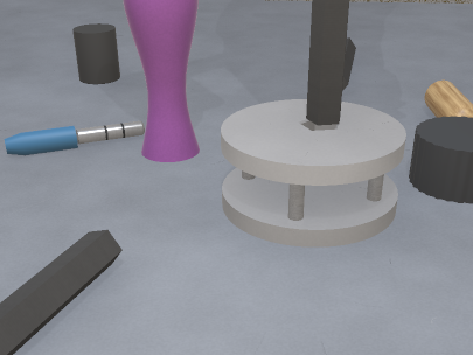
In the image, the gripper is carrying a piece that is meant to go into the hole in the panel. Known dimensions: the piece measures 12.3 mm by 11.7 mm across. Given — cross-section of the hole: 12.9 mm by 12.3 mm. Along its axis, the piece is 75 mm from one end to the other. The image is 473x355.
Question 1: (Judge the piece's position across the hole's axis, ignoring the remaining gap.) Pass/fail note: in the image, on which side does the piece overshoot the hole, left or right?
Right
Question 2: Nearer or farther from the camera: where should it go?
nearer
